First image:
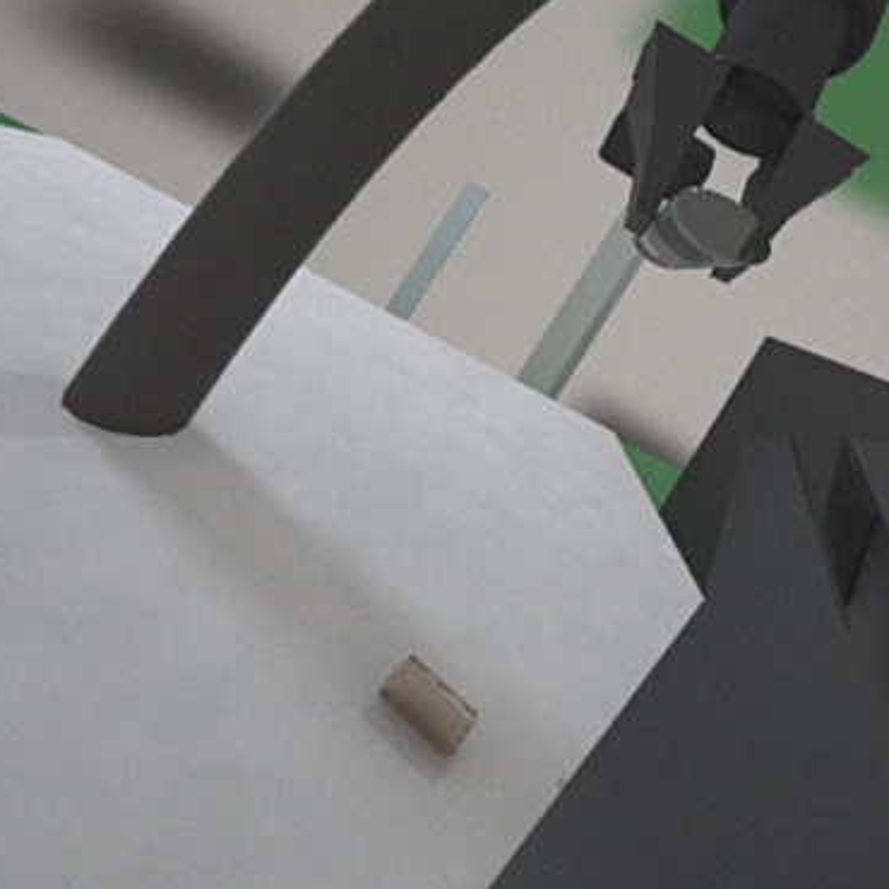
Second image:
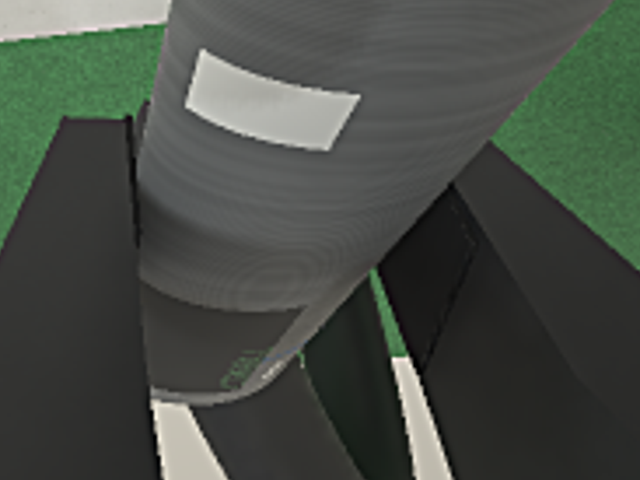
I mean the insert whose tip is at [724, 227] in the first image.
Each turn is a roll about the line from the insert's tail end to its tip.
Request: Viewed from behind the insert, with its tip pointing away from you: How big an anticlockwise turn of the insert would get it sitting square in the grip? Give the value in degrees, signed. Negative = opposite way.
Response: -4
